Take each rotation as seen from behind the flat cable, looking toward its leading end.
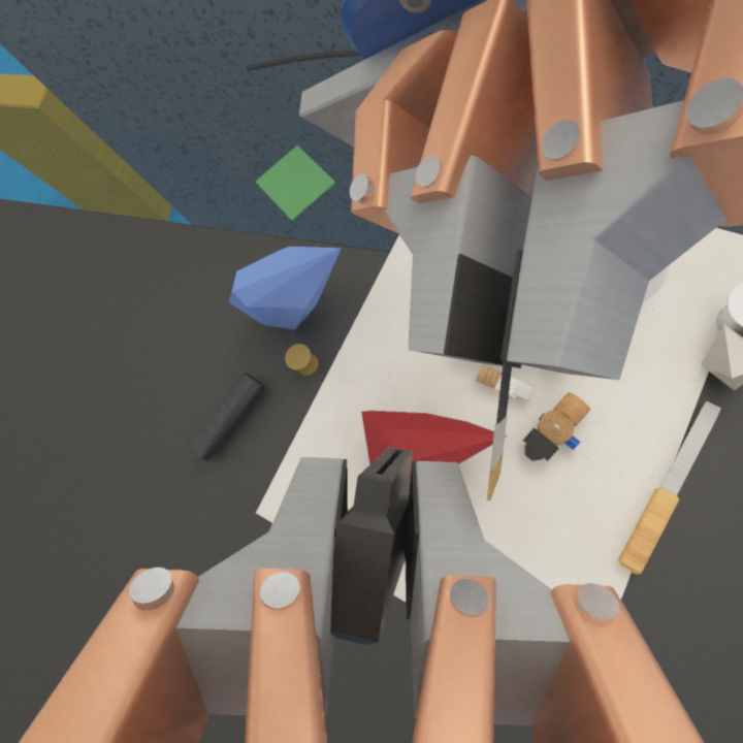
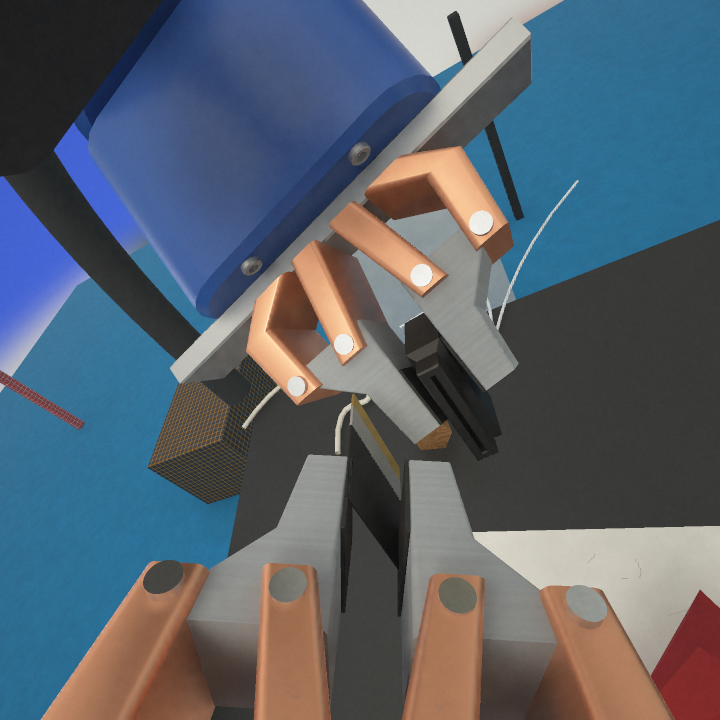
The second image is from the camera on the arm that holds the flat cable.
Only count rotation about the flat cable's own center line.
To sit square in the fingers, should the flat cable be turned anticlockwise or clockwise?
clockwise
